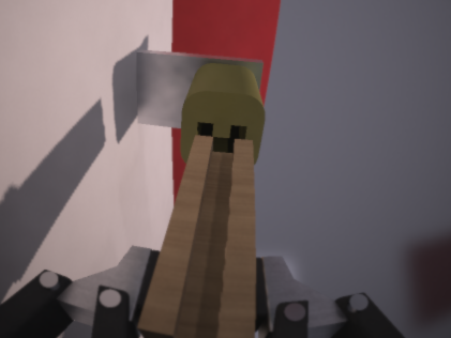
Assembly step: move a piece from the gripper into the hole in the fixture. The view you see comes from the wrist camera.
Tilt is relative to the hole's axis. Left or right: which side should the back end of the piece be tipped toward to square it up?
Right
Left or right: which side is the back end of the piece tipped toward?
Left
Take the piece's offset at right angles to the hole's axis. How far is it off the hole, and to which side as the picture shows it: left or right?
1.2 mm to the right
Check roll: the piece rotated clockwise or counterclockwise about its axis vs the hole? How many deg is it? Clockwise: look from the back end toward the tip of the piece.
Counterclockwise, 1 degree
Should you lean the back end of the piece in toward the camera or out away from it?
toward
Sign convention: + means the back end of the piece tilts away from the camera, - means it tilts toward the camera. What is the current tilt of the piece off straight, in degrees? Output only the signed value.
+2
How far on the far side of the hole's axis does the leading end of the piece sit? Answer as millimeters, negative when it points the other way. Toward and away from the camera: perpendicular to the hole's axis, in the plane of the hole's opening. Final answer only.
-4.5
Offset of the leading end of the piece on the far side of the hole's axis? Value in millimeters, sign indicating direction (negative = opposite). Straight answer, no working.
-4.5
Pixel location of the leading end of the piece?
(222, 160)
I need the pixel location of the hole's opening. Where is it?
(220, 145)
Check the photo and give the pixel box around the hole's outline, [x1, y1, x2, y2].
[195, 122, 247, 165]
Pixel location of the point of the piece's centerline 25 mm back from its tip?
(216, 204)
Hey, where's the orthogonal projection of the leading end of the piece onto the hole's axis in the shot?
(218, 169)
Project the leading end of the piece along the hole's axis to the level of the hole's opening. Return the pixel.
(223, 137)
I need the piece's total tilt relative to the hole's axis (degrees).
4 degrees
